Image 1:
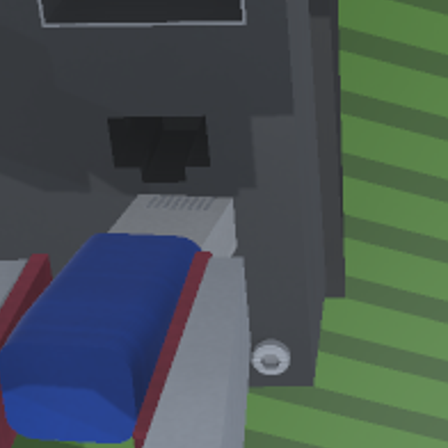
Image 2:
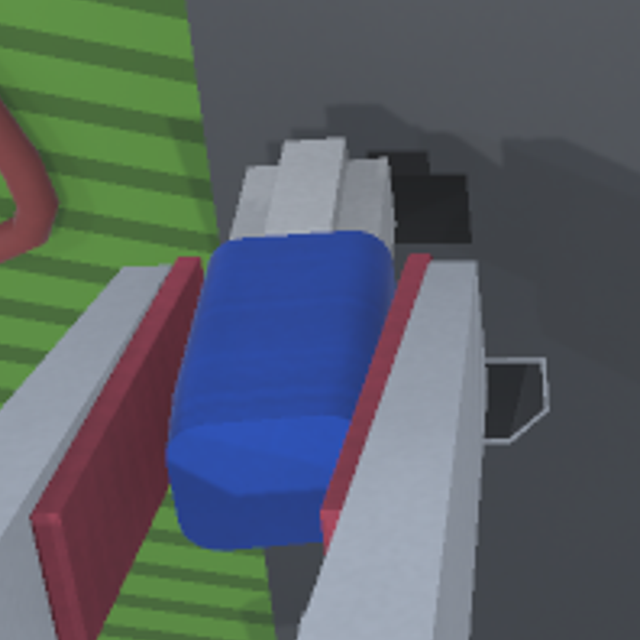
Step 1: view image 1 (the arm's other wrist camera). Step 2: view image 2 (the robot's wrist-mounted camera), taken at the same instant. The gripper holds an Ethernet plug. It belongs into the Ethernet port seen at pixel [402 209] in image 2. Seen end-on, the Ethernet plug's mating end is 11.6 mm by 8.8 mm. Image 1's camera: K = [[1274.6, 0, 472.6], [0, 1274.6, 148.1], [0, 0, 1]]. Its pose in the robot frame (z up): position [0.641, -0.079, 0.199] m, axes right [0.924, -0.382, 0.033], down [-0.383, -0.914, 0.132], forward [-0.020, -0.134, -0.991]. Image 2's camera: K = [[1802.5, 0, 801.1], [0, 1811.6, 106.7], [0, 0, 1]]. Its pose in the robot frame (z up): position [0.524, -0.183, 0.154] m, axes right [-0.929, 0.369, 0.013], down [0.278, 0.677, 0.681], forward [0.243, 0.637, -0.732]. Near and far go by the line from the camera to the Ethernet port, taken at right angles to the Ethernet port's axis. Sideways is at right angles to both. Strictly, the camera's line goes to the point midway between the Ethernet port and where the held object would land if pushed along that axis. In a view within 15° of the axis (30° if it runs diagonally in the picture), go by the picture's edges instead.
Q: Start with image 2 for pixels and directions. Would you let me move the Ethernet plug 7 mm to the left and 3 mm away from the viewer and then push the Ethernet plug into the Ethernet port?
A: Not yet. That move goes the wrong way. Swing the Ethernet plug's rear end 9° to the left, pivoting on its leading end. Move the Ethernet plug 7 mm to the right and 3 mm away from the viewer. Then guide it straight in.
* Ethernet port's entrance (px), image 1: (159, 142)
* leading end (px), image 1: (188, 219)
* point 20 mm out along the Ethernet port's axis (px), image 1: (126, 223)
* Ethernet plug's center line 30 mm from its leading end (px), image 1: (98, 348)
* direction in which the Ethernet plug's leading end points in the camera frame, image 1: [0.10, -0.38, 0.92]
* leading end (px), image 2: (322, 194)
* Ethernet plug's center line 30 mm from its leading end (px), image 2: (285, 409)
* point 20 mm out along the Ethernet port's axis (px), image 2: (355, 318)
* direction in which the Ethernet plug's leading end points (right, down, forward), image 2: [-0.14, -0.47, 0.87]
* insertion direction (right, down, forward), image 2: [-0.01, -0.39, 0.92]
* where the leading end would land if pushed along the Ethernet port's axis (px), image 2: (346, 150)
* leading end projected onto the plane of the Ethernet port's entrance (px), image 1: (200, 183)
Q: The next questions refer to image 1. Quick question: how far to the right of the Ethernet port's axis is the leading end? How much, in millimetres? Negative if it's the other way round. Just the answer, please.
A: 7
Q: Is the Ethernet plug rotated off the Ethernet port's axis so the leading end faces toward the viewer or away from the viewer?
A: away
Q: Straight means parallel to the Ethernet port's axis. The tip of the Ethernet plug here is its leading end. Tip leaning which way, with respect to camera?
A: Away from the camera.
